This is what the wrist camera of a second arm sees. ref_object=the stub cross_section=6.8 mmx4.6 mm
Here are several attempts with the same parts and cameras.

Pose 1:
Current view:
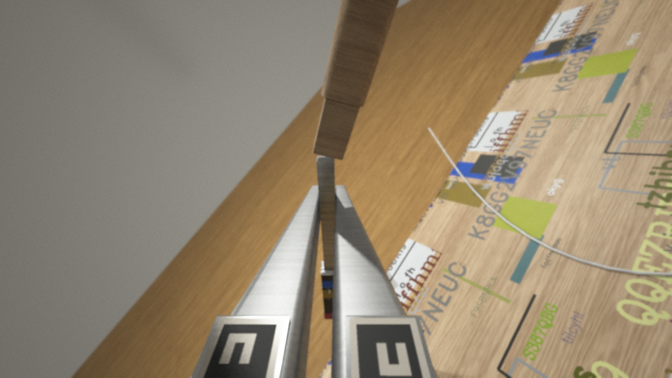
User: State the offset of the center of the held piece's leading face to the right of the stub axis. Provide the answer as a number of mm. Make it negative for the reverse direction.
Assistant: 1.2

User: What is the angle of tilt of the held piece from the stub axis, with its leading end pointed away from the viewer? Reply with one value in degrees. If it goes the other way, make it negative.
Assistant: 3

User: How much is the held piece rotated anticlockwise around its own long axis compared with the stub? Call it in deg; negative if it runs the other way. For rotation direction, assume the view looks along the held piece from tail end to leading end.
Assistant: -1

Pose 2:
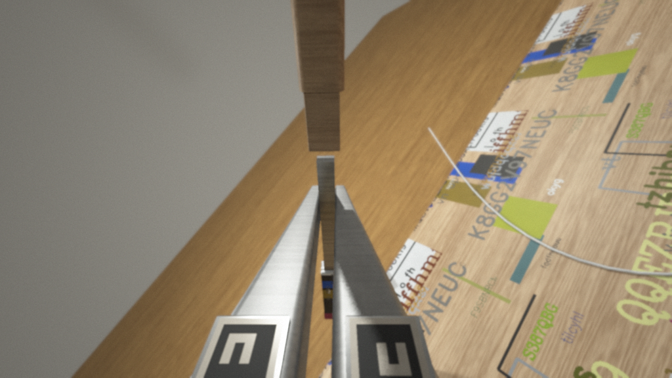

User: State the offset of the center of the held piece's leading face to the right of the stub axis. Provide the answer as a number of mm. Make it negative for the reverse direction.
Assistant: 0.0

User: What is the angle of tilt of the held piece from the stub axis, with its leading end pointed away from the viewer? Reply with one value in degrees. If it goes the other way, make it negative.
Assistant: 0

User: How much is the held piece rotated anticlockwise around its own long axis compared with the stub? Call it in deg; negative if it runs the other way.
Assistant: 0

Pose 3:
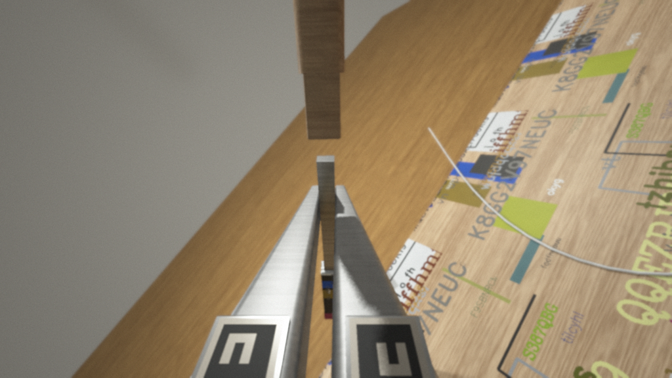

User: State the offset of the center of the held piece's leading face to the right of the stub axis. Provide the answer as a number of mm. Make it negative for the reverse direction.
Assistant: 0.0

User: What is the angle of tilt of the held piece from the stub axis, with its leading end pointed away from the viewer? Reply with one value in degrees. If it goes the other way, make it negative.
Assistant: -10

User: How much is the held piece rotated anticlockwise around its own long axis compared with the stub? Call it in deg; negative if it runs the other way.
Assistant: 2

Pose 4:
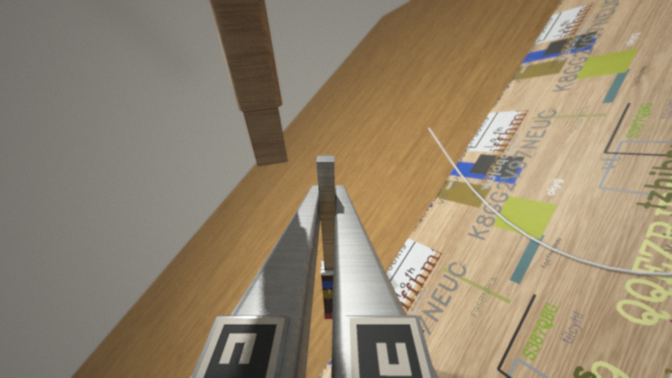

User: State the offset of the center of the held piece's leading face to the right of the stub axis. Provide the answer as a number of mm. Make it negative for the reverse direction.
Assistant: -20.2

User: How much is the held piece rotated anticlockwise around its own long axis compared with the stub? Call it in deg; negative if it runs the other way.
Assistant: 14

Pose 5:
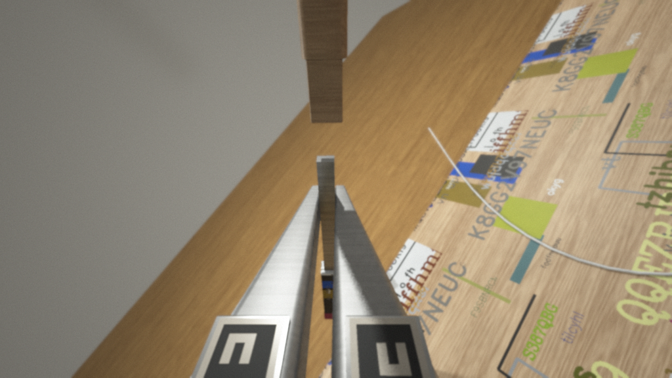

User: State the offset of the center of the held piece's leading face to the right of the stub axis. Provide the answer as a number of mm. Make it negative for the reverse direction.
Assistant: 1.3

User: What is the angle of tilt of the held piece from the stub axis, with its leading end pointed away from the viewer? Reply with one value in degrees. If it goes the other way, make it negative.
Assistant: 0

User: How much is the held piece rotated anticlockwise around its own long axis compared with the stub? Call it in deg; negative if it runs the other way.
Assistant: 0

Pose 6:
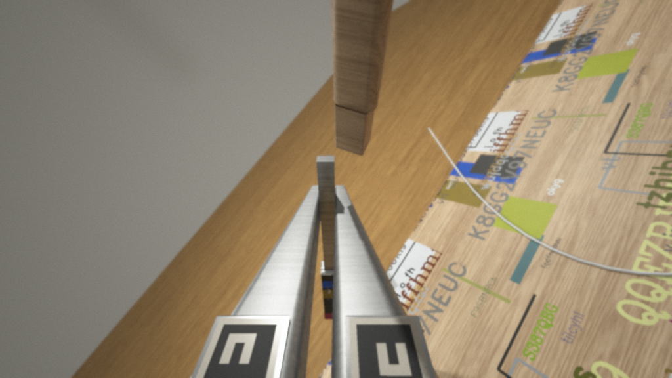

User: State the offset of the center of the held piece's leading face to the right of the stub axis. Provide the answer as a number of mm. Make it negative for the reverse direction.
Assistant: 10.8

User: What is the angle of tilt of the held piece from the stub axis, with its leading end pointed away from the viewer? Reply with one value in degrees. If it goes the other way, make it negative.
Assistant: 21

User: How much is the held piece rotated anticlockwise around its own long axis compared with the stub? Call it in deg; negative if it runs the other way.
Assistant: -24

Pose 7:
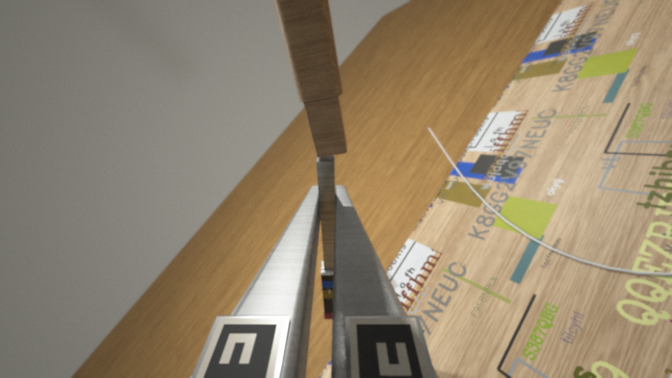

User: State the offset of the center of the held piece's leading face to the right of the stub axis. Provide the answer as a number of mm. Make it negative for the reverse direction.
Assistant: 2.7

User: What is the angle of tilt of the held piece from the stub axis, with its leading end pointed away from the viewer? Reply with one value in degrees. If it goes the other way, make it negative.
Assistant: 0

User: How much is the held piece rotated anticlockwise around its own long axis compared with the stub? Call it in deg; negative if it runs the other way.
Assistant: 0

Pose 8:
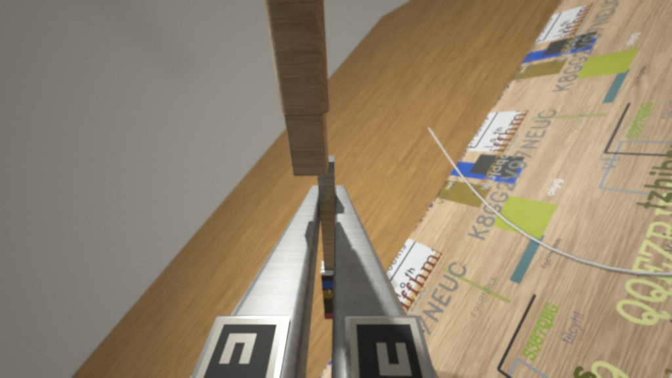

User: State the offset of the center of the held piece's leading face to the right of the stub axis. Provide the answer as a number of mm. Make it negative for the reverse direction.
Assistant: -5.3

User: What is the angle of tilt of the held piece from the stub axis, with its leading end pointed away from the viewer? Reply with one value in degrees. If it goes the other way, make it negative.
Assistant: -3

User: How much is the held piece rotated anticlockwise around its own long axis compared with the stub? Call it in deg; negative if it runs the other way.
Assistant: -3
